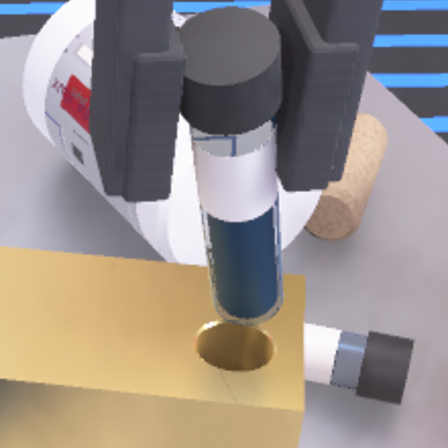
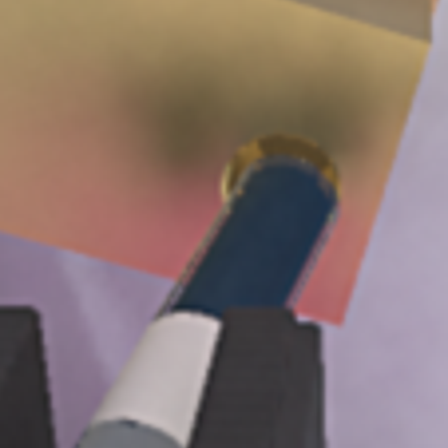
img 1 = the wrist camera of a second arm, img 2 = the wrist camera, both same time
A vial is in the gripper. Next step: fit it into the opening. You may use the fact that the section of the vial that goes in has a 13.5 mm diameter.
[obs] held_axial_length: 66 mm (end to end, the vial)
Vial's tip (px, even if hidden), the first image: (247, 299)
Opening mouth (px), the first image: (234, 345)
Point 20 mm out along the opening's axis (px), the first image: (245, 260)
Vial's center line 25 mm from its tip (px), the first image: (240, 217)
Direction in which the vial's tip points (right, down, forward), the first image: [0.17, 0.54, 0.83]
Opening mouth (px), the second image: (281, 189)
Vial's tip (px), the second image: (291, 194)
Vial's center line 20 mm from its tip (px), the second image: (238, 291)
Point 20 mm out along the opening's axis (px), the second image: (264, 243)
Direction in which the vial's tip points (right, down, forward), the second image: [0.21, -0.54, 0.81]
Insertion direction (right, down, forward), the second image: [-0.02, -0.30, 0.95]
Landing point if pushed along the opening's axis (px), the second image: (298, 172)
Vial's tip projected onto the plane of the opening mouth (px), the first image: (243, 336)
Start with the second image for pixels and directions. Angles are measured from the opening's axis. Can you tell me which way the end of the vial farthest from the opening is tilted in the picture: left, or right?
Left
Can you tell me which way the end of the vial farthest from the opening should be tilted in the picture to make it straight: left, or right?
Right
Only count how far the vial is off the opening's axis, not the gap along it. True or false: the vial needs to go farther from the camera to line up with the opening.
True
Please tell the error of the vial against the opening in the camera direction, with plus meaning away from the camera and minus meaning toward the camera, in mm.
-3 mm
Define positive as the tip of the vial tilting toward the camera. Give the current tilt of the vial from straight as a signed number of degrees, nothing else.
19
